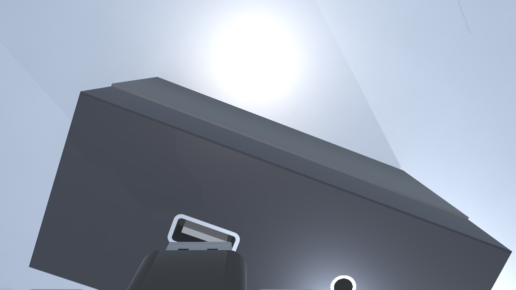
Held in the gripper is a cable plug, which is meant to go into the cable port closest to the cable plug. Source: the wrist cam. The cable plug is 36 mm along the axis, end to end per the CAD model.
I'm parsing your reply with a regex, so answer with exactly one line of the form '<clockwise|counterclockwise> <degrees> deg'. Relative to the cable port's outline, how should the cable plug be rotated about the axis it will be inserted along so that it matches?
clockwise 21 deg
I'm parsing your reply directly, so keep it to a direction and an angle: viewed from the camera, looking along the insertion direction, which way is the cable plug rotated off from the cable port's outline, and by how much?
counterclockwise 21°
